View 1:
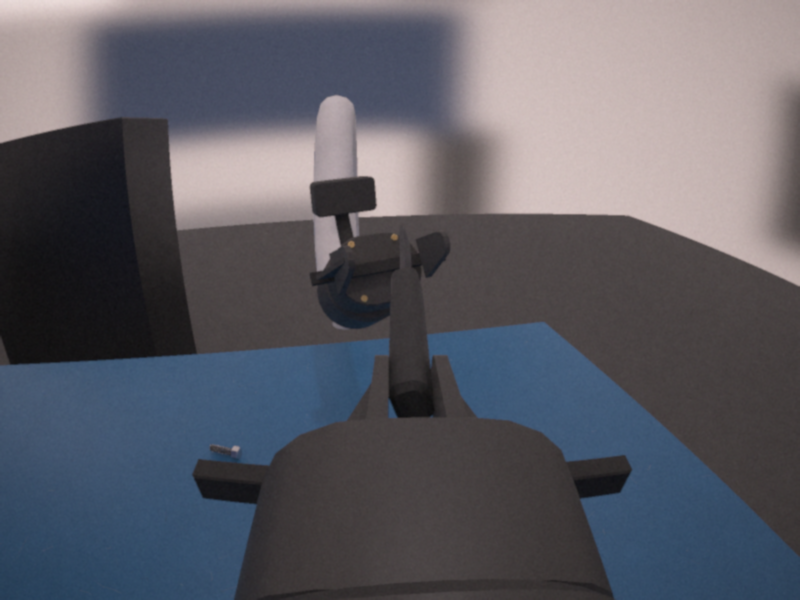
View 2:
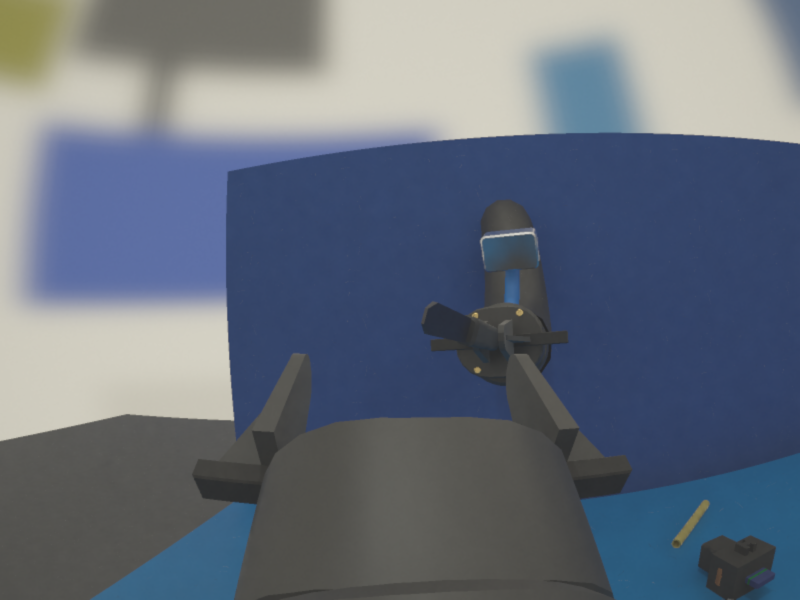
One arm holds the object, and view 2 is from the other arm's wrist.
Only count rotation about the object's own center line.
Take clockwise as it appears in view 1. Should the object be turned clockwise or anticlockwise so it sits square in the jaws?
Clockwise
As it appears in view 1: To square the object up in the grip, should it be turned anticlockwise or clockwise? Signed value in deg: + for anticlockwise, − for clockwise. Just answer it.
-18
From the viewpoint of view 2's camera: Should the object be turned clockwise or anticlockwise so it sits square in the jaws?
Anticlockwise
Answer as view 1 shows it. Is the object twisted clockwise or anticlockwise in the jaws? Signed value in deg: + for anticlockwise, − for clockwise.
18
